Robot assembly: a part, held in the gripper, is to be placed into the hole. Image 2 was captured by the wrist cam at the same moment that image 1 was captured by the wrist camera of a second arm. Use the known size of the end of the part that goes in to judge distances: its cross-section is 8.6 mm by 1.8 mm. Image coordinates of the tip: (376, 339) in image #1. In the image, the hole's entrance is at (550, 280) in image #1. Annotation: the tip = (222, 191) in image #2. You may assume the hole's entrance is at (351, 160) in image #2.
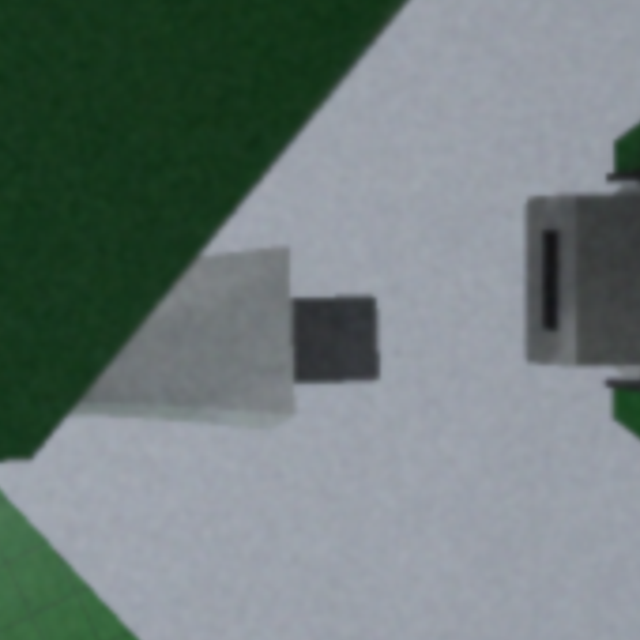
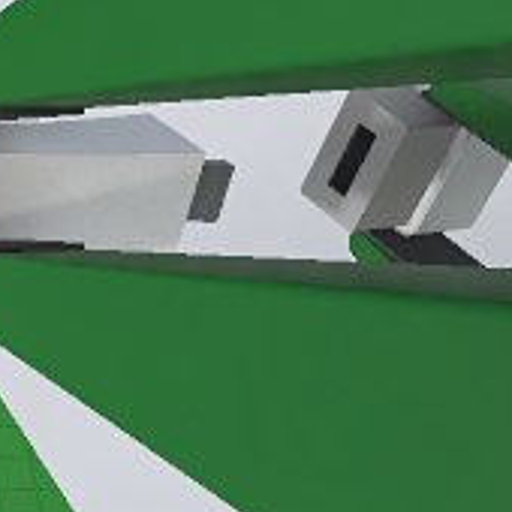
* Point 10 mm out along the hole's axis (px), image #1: (463, 280)
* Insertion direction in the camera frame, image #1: [0.92, -0.01, 0.39]
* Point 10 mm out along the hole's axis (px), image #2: (300, 164)
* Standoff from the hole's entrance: 18.1 mm
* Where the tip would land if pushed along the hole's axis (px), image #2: (316, 182)
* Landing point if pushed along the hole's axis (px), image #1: (534, 337)
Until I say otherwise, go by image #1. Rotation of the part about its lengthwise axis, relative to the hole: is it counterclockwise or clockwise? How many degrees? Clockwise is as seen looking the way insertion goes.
Counterclockwise, 10°
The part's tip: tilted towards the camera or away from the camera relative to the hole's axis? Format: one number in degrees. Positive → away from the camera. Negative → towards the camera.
-11
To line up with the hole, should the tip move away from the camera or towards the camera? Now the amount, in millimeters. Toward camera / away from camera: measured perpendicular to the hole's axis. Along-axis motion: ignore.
Towards, 3.5 mm
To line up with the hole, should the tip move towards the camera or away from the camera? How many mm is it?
Towards, 3.5 mm
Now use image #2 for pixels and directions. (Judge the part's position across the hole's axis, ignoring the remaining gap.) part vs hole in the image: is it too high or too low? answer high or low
low
